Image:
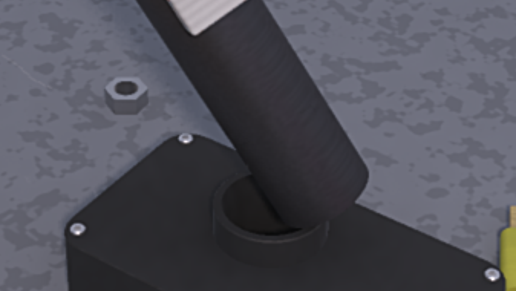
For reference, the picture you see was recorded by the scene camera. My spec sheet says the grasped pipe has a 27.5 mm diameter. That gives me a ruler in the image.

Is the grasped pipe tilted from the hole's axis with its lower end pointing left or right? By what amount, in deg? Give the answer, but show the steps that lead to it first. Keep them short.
Lower end at (324, 193)
50 mm back along its center line: (234, 54)
If it were straight, that would be at (332, 42)
The difference has a component of 97.4 px left
At about 3.86 px/mm, that's 97.4 / 3.86 = 25.2 mm
Its tail end leans asin(25.2 / 50) = 30° that way, so its lower end points right
So: right, 30°
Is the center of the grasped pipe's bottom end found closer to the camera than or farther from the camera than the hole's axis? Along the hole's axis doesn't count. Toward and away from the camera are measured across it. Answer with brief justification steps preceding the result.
Lower end at (324, 193), hole at (270, 203)
Gap along the axis ≈ 8.1 mm
Pushed straight in, it lands at (323, 215)
Its miss has a component of 10.0 px closer to the camera
Scale that way ≈ 2.32 px/mm
Offset = 10.0 / 2.32 = 4.3 mm
So: closer
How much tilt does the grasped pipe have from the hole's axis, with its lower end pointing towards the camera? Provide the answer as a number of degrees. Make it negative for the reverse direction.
4
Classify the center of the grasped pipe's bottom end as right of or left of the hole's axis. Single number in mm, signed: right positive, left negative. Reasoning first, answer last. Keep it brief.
Lower end at (324, 193), hole at (270, 203)
Gap along the axis ≈ 8.1 mm
Pushed straight in, it lands at (323, 215)
Its miss has a component of 52.8 px right
Scale that way ≈ 3.59 px/mm
Offset = 52.8 / 3.59 = 14.7 mm
So: 14.7
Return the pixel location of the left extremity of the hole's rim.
(221, 201)
